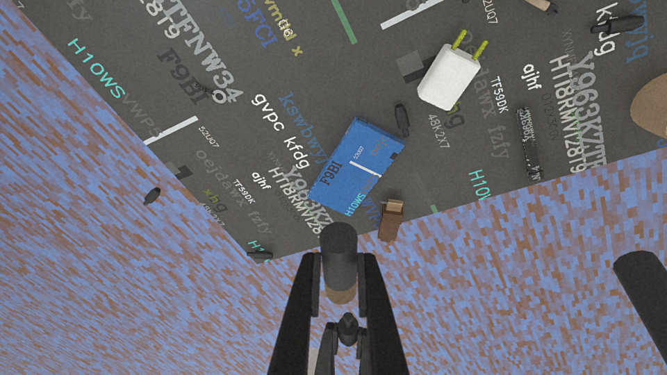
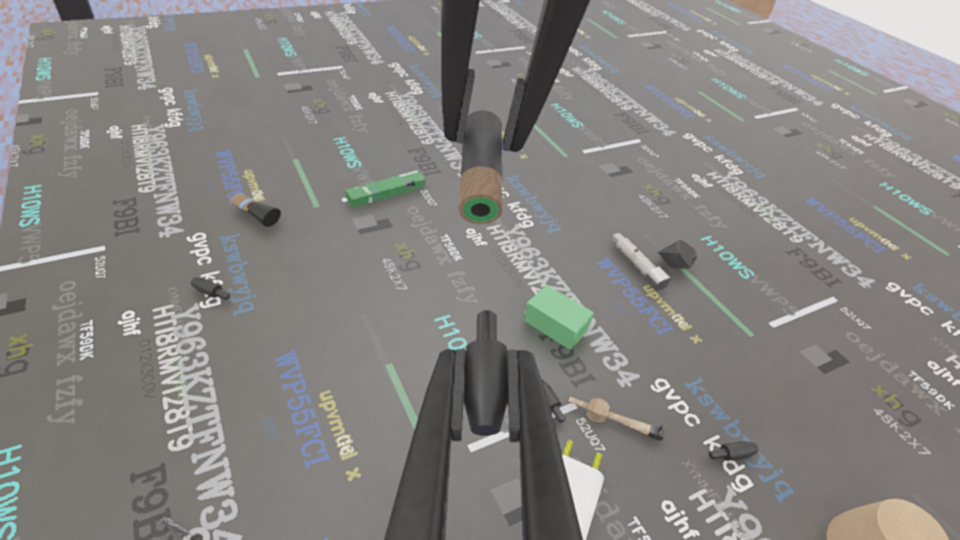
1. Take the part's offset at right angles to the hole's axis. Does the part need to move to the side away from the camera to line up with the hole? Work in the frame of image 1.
No
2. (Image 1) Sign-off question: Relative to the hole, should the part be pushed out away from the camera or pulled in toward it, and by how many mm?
In toward the camera, 2.8 mm
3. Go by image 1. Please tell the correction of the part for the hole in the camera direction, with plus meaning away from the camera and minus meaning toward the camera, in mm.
-2.8 mm
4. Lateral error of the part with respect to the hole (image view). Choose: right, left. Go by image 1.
Right
